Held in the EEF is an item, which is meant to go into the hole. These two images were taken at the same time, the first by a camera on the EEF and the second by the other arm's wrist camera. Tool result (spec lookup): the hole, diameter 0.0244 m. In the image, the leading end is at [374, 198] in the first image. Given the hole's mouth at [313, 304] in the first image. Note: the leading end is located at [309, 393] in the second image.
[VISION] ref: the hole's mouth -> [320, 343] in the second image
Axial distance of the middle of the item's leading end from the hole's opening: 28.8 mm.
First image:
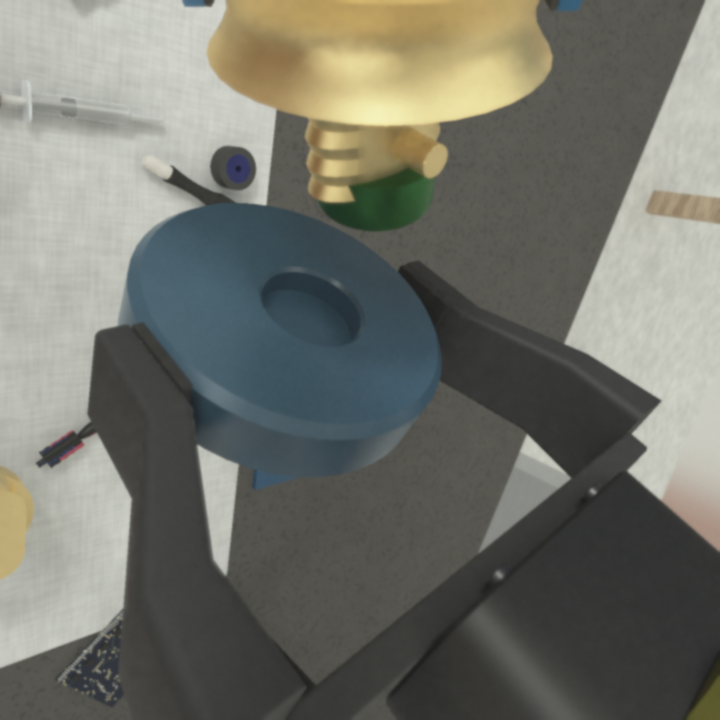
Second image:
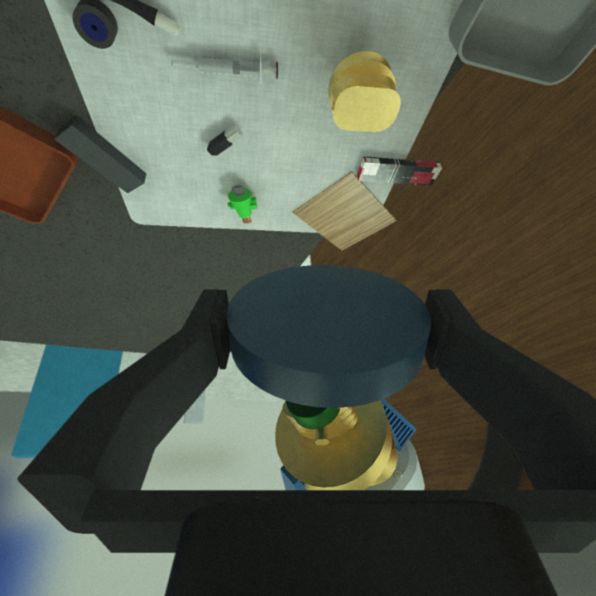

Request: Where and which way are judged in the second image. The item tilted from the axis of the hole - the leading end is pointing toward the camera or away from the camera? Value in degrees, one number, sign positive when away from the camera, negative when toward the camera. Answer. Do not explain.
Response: -14

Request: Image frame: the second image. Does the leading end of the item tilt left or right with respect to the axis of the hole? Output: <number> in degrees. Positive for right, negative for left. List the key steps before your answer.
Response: Leading end at [309, 393]
50 mm back along its center line: [338, 440]
If it were straight, that would be at [308, 463]
The difference has a component of 29.8 px right
At about 1.89 px/mm, that's 29.8 / 1.89 = 15.8 mm
Its back end leans asin(15.8 / 50) = 18° that way, so its leading end points left
Answer: -18
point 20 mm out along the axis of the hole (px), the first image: [346, 237]
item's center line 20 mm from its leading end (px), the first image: [377, 103]
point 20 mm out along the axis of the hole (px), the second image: [319, 380]
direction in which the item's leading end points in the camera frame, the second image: [-0.33, -0.69, -0.64]
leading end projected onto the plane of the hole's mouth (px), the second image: [310, 341]
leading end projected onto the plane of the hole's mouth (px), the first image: [324, 298]

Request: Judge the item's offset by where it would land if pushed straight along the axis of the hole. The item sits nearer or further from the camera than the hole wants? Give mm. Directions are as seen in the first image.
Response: Further, 4.0 mm.
